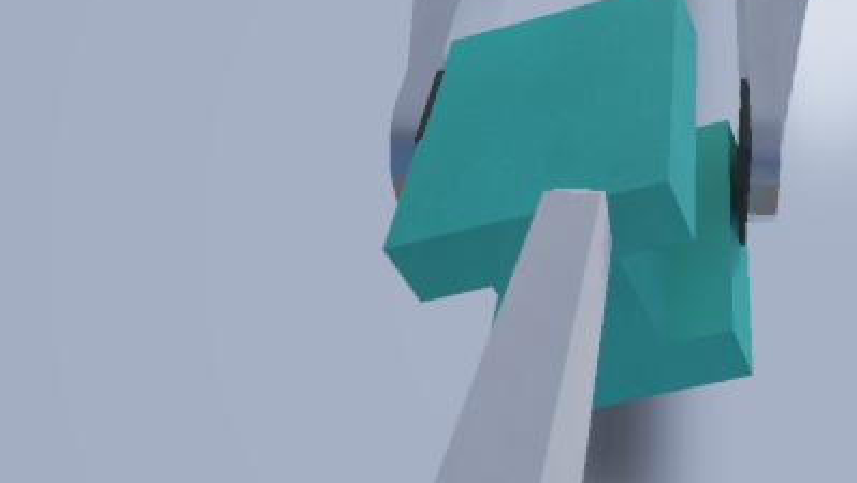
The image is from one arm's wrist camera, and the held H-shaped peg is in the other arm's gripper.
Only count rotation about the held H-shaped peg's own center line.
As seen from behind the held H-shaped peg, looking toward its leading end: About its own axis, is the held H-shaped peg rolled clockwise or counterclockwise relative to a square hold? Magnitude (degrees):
Clockwise, 19 degrees

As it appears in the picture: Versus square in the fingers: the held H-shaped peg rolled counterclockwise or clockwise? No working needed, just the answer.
Counterclockwise

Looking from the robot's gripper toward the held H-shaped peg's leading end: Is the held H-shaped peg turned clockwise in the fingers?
Yes
